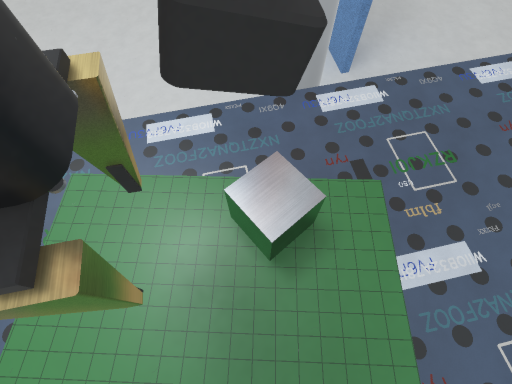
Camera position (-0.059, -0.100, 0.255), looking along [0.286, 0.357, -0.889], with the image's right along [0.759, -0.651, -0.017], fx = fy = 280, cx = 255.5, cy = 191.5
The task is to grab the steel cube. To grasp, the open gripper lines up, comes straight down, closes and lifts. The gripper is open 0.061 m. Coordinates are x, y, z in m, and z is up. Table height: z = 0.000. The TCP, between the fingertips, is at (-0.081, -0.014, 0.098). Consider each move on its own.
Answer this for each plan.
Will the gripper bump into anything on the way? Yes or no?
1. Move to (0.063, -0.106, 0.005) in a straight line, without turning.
Yes
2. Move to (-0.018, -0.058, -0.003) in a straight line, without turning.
Yes
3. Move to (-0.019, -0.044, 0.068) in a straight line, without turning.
No
